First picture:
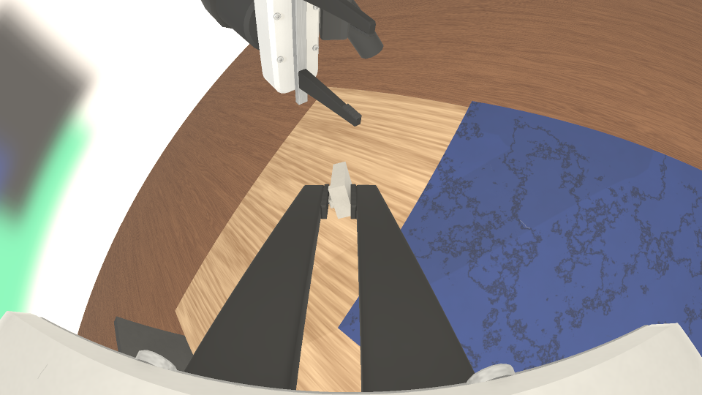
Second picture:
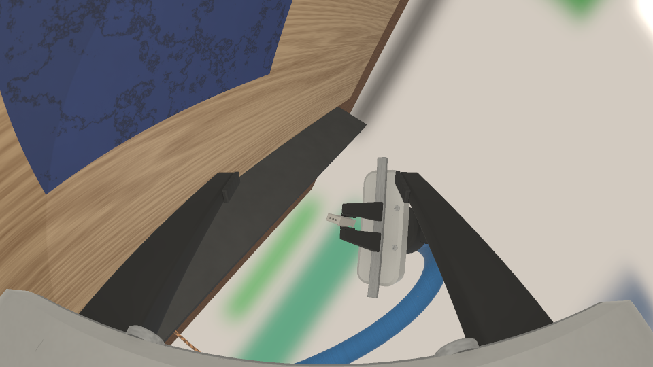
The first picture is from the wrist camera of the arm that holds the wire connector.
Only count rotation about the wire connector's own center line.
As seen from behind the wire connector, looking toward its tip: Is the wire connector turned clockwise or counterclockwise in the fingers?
counterclockwise
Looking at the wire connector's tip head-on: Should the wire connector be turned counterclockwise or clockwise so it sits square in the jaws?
counterclockwise
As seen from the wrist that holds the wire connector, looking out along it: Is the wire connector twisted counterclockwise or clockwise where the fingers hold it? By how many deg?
counterclockwise, 15 degrees
